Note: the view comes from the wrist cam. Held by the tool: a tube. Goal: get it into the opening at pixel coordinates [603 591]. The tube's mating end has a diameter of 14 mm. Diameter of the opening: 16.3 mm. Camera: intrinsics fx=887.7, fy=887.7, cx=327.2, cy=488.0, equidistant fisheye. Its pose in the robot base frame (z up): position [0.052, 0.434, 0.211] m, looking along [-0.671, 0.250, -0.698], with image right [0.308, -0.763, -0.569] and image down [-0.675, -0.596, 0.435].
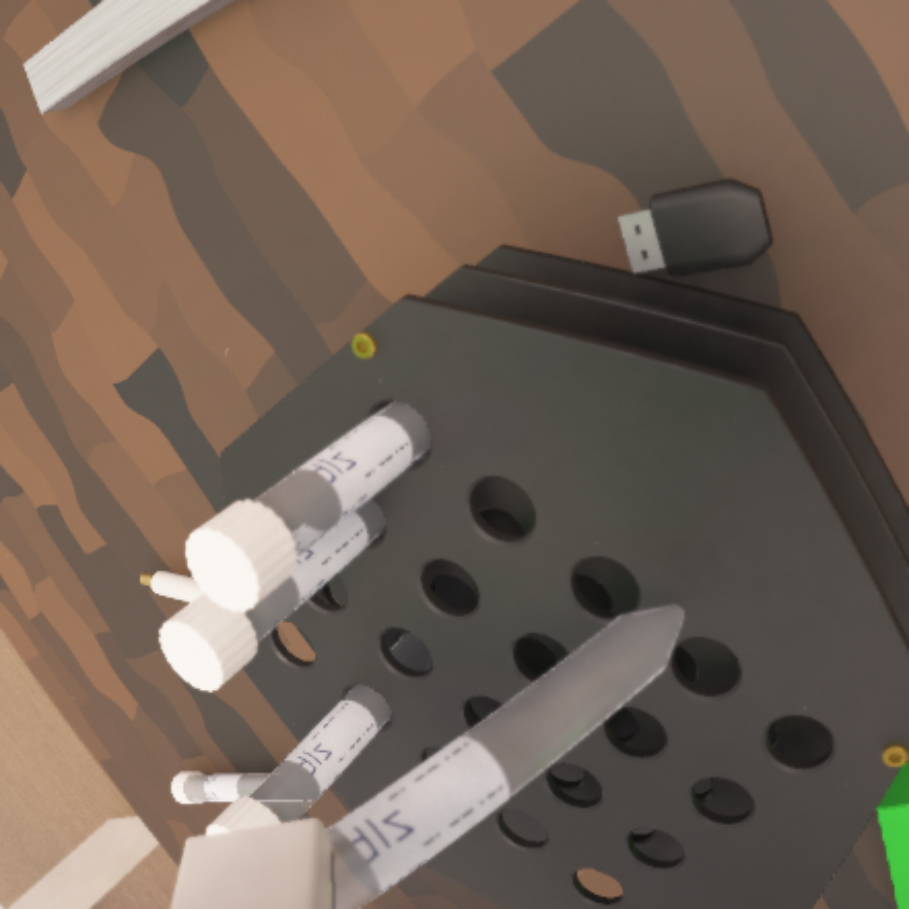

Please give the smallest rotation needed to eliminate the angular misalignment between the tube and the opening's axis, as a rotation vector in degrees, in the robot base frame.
[15, 15, 0]
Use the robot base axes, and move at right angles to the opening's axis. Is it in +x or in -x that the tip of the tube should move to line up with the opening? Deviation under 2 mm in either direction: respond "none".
-x
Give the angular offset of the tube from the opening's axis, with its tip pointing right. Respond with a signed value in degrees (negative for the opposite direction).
17
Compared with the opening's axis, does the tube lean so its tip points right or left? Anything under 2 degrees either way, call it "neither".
right
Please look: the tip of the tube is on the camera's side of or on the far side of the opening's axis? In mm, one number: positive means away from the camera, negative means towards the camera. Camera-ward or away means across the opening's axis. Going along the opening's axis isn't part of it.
-10.8
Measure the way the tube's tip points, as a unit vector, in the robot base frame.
[0.26, -0.26, -0.93]
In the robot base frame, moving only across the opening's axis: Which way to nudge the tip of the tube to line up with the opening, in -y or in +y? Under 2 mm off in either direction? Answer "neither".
+y
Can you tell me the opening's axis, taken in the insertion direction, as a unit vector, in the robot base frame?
[0.00, 0.00, -1.00]
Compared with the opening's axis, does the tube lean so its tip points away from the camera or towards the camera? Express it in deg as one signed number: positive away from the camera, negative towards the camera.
-13
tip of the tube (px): (678, 612)
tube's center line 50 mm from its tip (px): (506, 751)
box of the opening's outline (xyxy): [569, 559, 637, 621]
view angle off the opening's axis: 38 degrees
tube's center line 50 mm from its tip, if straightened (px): (591, 775)
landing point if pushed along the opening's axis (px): (687, 593)
